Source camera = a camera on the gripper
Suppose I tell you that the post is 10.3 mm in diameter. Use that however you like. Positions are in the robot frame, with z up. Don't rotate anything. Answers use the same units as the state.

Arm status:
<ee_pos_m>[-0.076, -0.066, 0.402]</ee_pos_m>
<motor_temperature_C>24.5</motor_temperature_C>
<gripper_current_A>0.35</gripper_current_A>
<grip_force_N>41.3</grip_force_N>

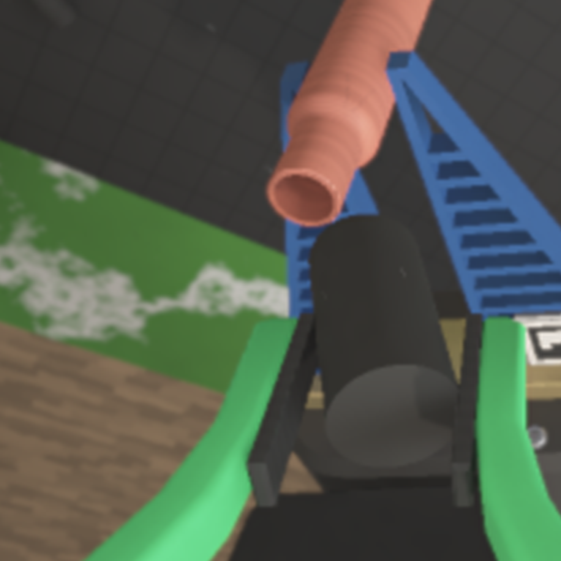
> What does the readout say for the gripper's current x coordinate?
-0.076
